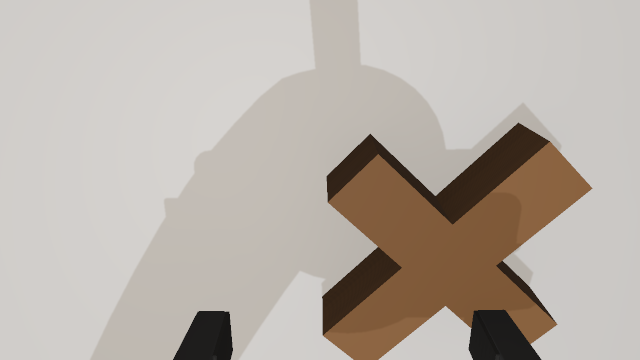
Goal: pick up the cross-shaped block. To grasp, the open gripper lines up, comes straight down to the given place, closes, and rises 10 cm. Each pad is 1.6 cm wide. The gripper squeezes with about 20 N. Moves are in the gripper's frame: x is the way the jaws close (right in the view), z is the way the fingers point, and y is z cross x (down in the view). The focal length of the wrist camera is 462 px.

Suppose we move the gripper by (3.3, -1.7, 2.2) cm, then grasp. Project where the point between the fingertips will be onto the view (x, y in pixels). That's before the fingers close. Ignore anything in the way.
(439, 251)

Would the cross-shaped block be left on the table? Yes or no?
No
